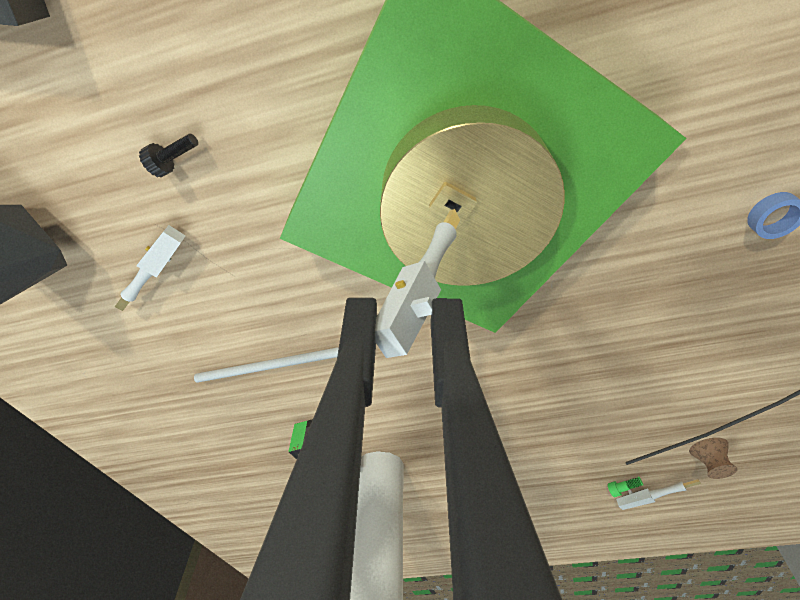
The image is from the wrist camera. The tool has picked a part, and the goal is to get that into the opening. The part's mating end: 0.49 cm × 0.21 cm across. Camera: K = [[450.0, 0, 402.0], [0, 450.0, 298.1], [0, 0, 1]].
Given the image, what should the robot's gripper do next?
Tilt the part's back end 18.4 degrees to the right and 4.6 degrees further from the camera, pivoting on its leading end. Roll it 30.3 degrees anticlockwise, as seen from its back end. Then guide it straight in.

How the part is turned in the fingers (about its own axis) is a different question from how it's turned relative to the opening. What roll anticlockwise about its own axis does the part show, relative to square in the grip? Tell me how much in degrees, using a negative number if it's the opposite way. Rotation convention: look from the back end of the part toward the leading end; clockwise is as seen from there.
30.6
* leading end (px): (455, 215)
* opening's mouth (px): (453, 206)
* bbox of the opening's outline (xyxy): [445, 199, 461, 211]
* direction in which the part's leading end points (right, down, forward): [0.33, -0.61, 0.72]
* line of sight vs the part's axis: 31.4 degrees
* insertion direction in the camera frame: [0.01, -0.65, 0.76]
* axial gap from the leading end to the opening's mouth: 6.8 mm
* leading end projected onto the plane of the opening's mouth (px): (453, 206)
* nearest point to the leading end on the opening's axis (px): (454, 214)
